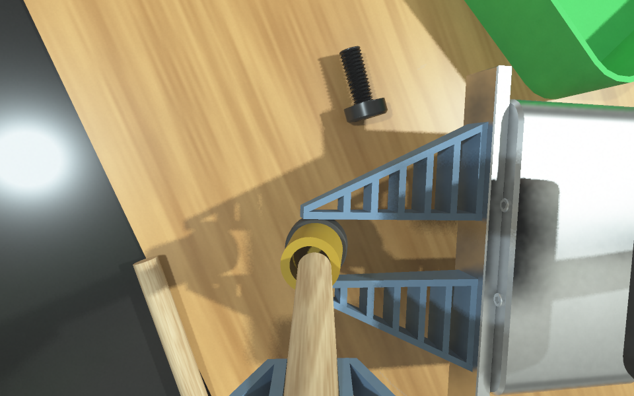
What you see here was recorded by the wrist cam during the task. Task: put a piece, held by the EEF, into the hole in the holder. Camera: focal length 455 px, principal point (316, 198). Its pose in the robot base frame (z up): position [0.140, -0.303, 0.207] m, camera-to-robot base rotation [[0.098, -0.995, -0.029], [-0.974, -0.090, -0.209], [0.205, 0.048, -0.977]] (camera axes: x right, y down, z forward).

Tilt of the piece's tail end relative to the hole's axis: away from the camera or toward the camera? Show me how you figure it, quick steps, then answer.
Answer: Leading end at (314, 268)
50 mm back along its center line: (312, 368)
If it were straight, that would be at (288, 353)
The difference has a component of 7.7 px away from the camera
At about 4.39 px/mm, that's 7.7 / 4.39 = 1.8 mm
Its tail end leans asin(1.8 / 50) = 2° that way, so its leading end points toward the camera
=> Away

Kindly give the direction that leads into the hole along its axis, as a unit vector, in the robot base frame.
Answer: [0.18, -0.28, -0.94]

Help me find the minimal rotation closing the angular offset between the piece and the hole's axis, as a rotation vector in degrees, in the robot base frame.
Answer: [-6, 3, -2]

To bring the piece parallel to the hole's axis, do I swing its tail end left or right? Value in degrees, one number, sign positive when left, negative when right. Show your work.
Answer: Leading end at (314, 268)
50 mm back along its center line: (312, 368)
If it were straight, that would be at (288, 353)
The difference has a component of 26.8 px right
At about 4.9 px/mm, that's 26.8 / 4.9 = 5.5 mm
Its tail end leans asin(5.5 / 50) = 6° that way, so its leading end points left
=> +6
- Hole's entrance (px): (310, 266)
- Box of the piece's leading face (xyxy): [297, 252, 331, 283]
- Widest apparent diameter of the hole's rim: 42 px
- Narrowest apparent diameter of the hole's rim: 39 px
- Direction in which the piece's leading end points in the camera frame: [0.00, -0.26, 0.96]
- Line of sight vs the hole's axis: 21 degrees

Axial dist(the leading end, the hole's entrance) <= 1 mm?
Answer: Yes
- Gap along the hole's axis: 0.8 mm
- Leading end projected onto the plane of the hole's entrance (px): (314, 267)
